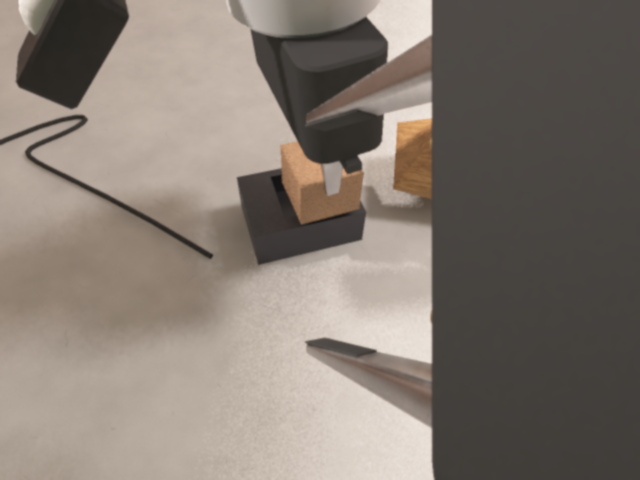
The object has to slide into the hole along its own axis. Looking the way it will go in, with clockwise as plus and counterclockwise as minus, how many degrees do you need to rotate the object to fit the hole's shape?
+3°
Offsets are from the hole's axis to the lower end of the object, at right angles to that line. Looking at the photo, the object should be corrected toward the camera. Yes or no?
No
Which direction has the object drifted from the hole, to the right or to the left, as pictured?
It has drifted to the right.
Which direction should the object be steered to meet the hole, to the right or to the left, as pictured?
It should be steered to the left.
